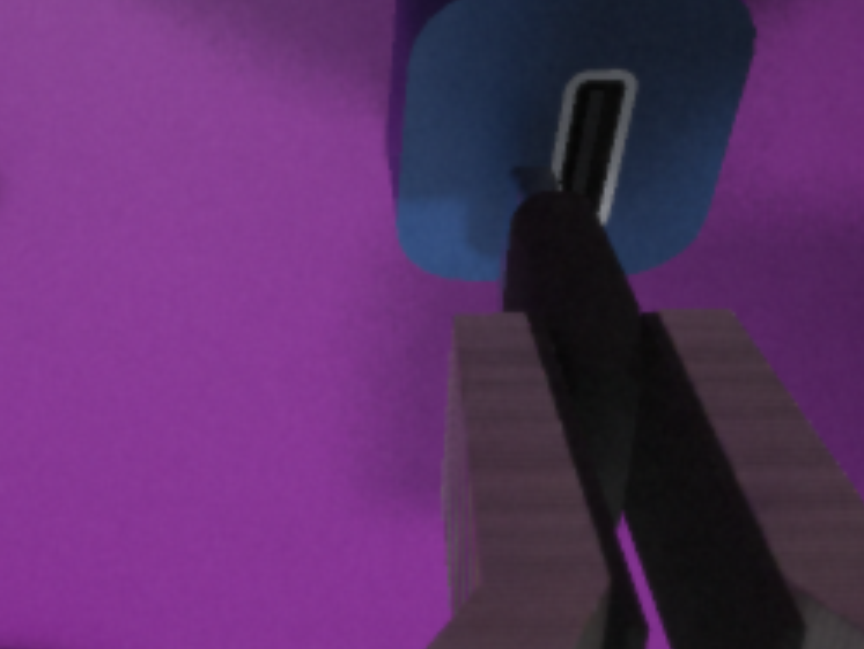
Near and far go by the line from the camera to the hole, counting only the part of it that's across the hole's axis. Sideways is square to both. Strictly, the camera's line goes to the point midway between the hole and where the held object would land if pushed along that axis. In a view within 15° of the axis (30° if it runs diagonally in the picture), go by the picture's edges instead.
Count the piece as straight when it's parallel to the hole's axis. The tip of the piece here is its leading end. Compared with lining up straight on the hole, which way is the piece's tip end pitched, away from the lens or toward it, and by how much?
Away from the lens, 14.0°
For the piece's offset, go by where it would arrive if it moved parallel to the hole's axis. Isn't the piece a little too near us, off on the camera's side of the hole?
No
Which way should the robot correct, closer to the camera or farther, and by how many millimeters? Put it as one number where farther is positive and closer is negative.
-3 mm
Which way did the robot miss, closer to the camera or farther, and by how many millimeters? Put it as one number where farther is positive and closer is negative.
+3 mm
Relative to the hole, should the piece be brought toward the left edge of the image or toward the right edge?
It should be brought toward the right edge.
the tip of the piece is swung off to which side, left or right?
left
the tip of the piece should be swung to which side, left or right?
right
